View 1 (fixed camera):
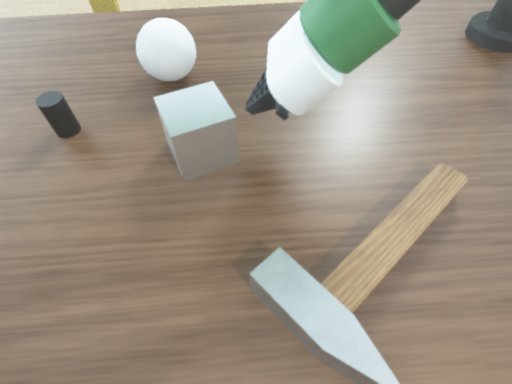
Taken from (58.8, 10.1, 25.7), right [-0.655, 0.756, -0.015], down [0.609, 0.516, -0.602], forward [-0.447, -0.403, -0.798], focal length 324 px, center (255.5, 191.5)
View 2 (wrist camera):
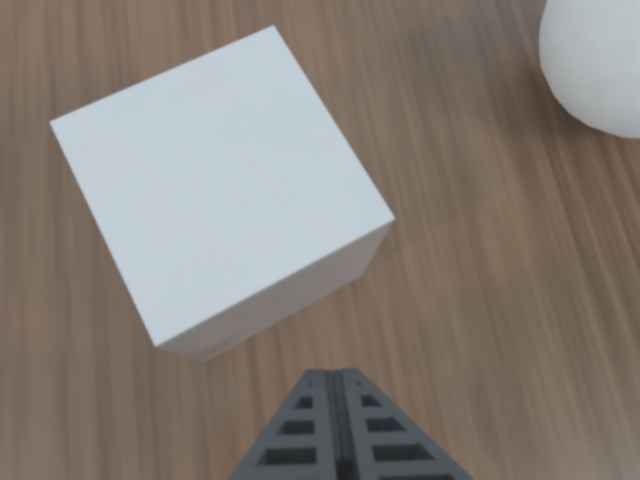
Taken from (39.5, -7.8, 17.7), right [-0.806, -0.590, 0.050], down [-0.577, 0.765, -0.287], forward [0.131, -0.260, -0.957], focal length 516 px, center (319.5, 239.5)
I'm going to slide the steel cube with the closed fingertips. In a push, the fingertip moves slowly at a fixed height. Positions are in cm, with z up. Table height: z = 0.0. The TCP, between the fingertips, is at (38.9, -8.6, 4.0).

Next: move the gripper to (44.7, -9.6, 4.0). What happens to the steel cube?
It slides, and turns clockwise by about 35° (seen from above).
